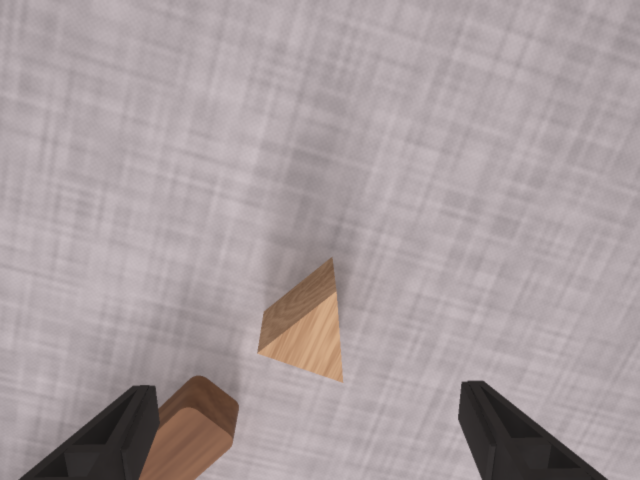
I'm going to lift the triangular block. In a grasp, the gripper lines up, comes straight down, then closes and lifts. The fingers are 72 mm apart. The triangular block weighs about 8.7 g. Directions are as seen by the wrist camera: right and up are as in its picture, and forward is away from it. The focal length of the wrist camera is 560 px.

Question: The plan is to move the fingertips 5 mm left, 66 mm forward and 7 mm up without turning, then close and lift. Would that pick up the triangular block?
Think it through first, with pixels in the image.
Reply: Open fingertips: (199, 330) and (400, 328)
Their height above the table: 15 mm
Way in: clear.
The fingers overlap it by 15 mm from their tips.
Width at the pads: 27 mm
Once gripped, the pads press on it head-on.
Weight: about 8.7 g
Center of mass: (311, 321), 6 mm horizontally from the middle of where it's gripped
The pads can hold that.
Answer: Yes

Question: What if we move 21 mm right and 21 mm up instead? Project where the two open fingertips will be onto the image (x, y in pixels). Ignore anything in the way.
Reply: (246, 317) and (546, 313)
